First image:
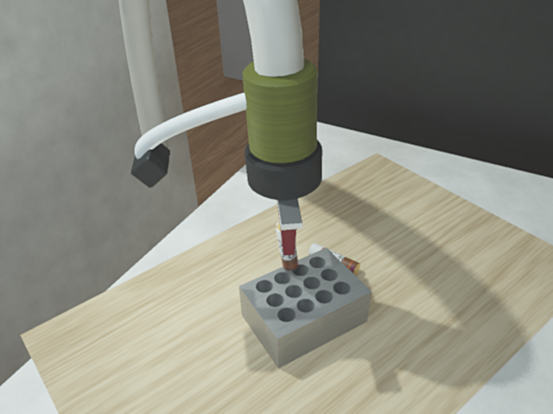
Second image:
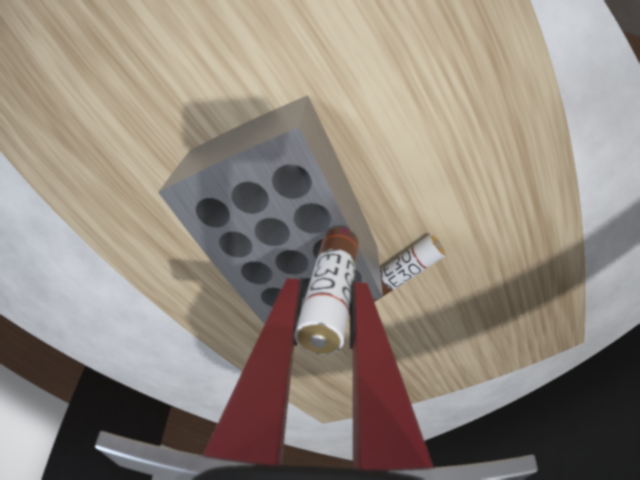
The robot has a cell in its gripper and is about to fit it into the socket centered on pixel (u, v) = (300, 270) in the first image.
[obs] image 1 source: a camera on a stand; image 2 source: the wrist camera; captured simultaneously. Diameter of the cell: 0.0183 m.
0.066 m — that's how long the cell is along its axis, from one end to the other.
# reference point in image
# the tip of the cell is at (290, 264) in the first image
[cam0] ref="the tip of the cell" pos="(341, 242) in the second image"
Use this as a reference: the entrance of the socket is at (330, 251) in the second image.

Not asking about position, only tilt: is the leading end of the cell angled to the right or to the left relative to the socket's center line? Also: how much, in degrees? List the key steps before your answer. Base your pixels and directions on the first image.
Leading end at (290, 264)
10 mm back along its center line: (289, 259)
If it were straight, that would be at (290, 258)
The difference has a component of 0.8 px to the left
At about 0.91 px/mm, that's 0.8 / 0.91 = 0.9 mm
Its rear end leans asin(0.9 / 10) = 5° that way, so its leading end points to the right
Answer: right, 5°

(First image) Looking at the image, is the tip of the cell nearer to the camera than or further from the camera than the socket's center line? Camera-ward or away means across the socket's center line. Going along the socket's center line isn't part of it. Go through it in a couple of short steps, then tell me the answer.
The first image: leading end at (290, 264), socket at (300, 270)
The second image: leading end at (341, 242), socket at (330, 251)
Let g be the gap along the axis, d the offset away from the first image's camera, and s the offset to the right in the first image
s ≈ -11.0 mm
In the first image it looks 6.0 mm out along the axis: 0.7 g + 0.71 d + 0.01 s = 6.0
In the second image it looks 5.3 mm across the axis (right is positive): 0.99 d - 0.13 s = 5.3
Solving: g = 4.8 mm, d = 3.9 mm
Answer: further

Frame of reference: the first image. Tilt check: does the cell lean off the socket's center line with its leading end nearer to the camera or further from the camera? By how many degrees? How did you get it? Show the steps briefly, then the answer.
If it were straight, the cell would be seen about 45° from end-on
It's seen about 38° from end-on
Its rear end leans 45 - 38 = 7° nearer to the camera, so its leading end points further from the camera
Answer: further, 7°

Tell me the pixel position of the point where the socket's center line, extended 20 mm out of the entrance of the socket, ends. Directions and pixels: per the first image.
(300, 257)

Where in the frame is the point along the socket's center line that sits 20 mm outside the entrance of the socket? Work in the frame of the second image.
(329, 277)

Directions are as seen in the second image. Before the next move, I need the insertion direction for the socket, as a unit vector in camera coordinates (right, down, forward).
[0.05, -0.64, 0.77]

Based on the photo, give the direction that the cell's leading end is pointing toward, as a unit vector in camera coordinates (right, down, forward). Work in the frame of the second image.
[0.17, -0.54, 0.82]

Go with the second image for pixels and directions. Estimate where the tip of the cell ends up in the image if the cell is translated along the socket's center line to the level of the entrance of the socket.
(341, 236)

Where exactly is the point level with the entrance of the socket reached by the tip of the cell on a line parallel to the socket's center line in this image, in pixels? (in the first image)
(290, 267)
